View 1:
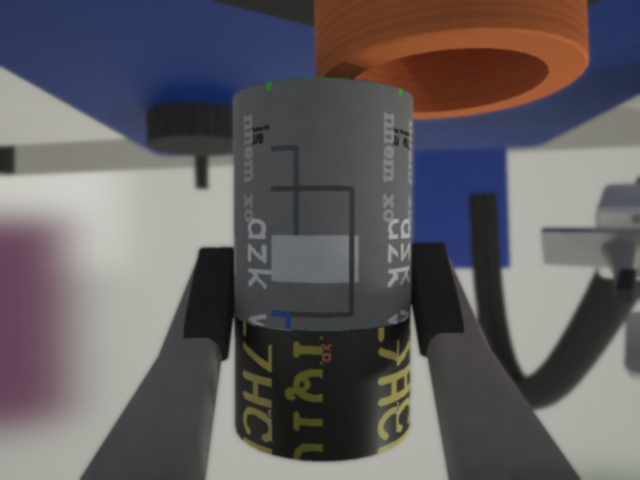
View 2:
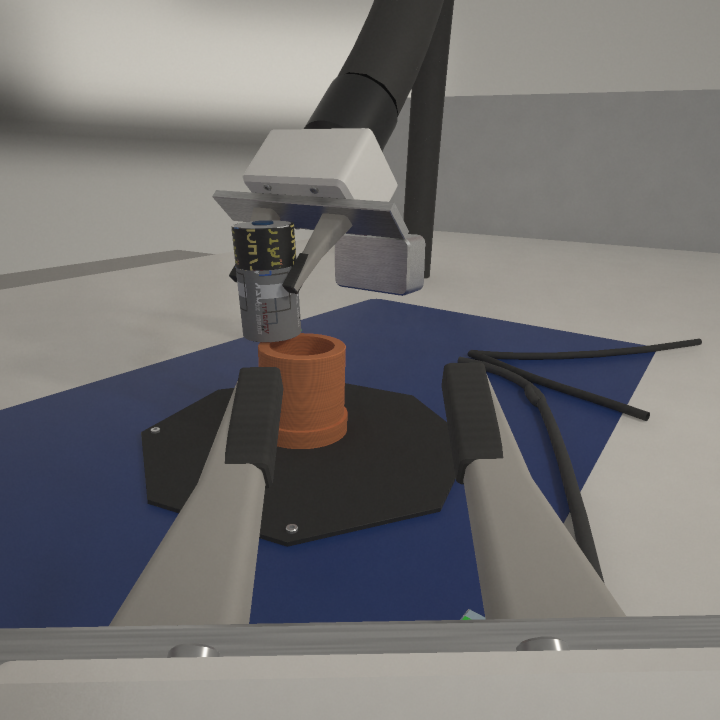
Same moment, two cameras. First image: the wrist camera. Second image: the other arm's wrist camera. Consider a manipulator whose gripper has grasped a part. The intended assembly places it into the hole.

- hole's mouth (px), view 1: (444, 86)
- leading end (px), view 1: (322, 100)
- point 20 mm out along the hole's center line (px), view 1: (447, 192)
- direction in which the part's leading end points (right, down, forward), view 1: [0.00, -1.00, -0.04]
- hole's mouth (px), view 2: (302, 345)
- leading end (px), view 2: (272, 333)
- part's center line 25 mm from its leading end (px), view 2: (268, 290)
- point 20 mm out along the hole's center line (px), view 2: (302, 309)
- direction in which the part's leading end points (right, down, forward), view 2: [0.03, 0.93, 0.37]
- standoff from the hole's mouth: 2 mm
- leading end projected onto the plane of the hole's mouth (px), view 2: (272, 337)
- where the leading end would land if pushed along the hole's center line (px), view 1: (322, 87)

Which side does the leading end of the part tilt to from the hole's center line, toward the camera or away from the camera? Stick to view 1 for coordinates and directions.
toward

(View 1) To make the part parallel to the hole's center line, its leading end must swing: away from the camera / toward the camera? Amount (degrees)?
4° away

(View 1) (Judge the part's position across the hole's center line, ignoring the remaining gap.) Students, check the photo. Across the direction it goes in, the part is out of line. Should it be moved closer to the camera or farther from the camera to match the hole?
Farther

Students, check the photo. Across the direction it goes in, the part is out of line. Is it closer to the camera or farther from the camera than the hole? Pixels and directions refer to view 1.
Closer

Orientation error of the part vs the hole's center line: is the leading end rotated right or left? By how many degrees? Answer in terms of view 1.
2° right

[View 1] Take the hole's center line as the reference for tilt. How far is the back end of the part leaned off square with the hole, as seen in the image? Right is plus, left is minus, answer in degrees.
-2°

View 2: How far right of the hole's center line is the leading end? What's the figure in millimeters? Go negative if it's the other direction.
-16

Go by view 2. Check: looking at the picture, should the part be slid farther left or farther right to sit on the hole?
Farther right
